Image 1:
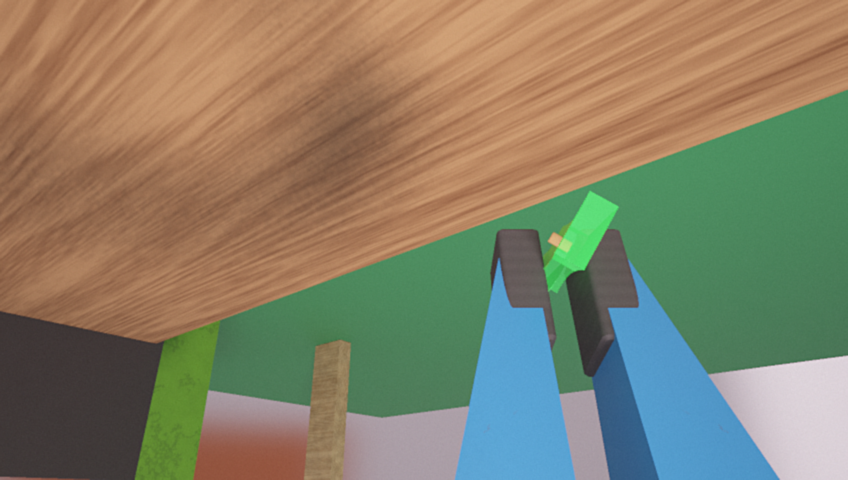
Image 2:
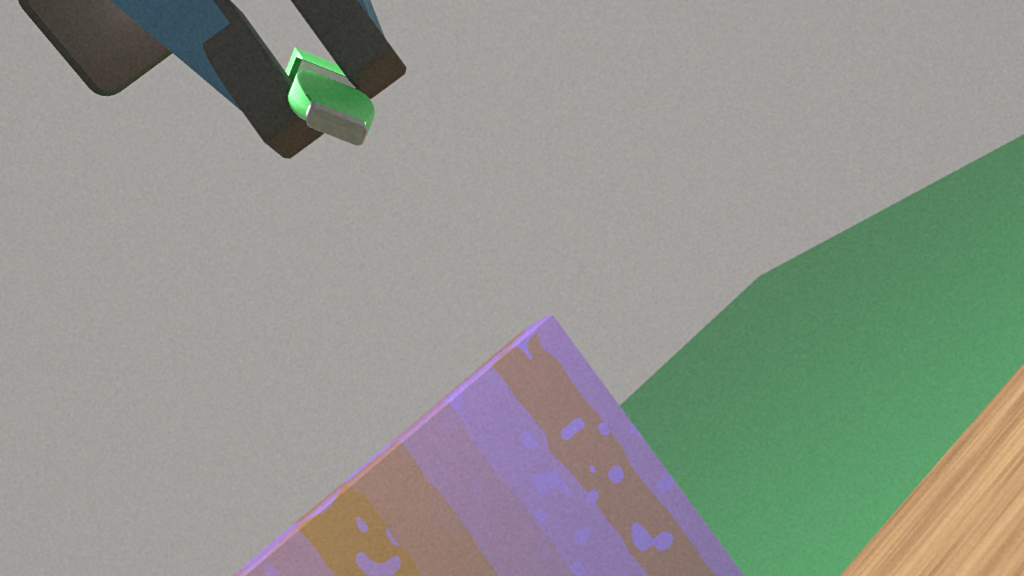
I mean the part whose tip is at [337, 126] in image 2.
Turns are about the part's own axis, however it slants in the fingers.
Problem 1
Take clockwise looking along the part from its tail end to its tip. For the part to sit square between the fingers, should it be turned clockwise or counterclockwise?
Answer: Counterclockwise

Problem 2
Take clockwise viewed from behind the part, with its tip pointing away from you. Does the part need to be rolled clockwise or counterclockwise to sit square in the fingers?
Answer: Counterclockwise

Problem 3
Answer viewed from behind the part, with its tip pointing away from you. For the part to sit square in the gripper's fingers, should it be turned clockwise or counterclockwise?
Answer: Counterclockwise

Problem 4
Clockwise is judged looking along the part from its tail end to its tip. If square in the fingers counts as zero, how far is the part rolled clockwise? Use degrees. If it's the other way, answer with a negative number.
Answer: 31.9
